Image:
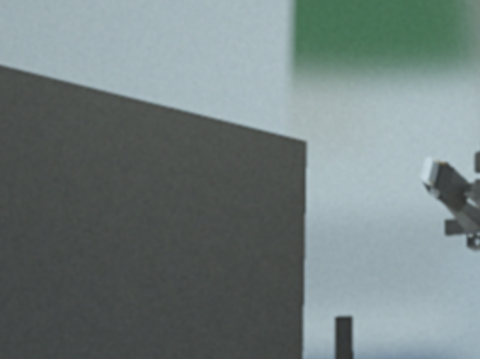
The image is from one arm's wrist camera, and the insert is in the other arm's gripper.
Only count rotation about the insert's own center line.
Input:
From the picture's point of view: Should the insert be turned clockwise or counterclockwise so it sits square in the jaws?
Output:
Counterclockwise
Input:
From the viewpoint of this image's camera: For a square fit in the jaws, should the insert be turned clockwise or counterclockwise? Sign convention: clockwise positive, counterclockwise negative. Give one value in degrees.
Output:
-17
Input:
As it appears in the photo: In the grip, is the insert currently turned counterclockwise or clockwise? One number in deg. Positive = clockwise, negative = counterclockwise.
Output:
17
